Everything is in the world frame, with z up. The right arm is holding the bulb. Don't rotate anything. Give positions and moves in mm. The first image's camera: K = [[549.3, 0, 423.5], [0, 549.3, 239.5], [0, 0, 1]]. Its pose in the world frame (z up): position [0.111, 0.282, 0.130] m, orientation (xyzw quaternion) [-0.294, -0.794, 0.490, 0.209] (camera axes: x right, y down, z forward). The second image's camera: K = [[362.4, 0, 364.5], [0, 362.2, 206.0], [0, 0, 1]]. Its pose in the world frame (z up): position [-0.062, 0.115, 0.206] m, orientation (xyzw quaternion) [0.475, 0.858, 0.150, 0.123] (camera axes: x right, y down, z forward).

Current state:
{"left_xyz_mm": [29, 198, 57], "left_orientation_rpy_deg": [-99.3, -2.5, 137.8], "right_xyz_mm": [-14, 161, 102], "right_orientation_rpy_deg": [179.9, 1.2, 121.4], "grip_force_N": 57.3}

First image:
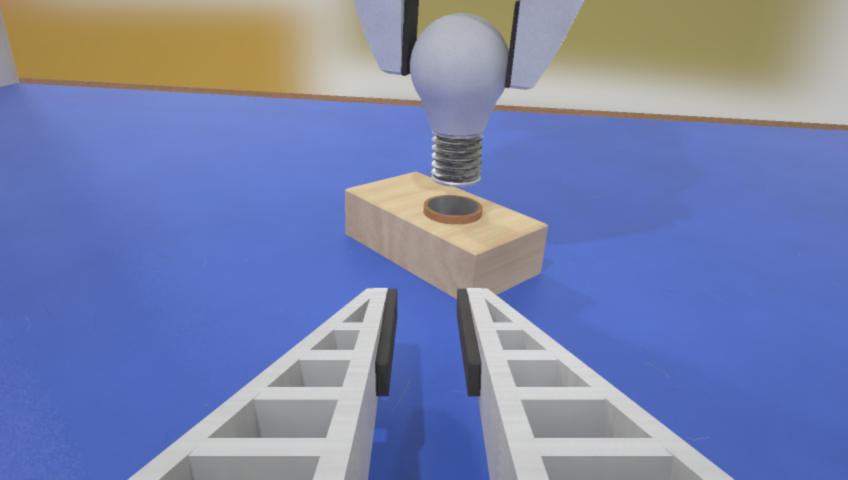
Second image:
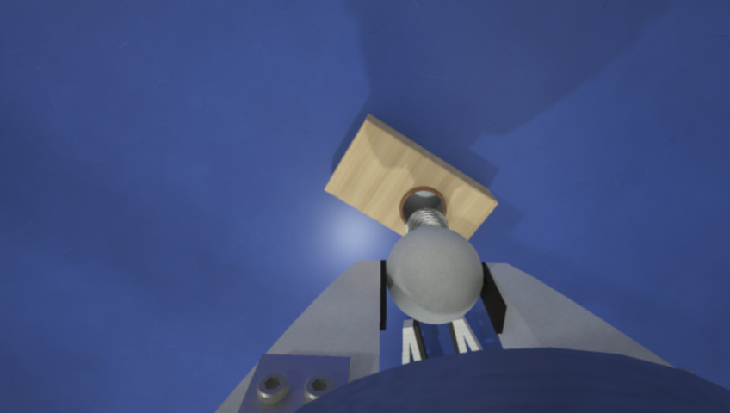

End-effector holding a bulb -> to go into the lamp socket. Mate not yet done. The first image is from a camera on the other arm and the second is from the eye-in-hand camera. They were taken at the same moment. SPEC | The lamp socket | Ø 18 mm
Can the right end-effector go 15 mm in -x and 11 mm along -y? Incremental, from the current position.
[-15, -11, 0]

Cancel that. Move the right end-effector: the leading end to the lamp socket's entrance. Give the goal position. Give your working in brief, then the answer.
Now at [-14, 161, 102]
Move by [-2, -2, -11]
x: -14 - 2 = -16
y: 161 - 2 = 159
z: 102 - 11 = 91
Final answer: [-16, 159, 91]

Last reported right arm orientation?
[179.9, 1.2, 121.4]
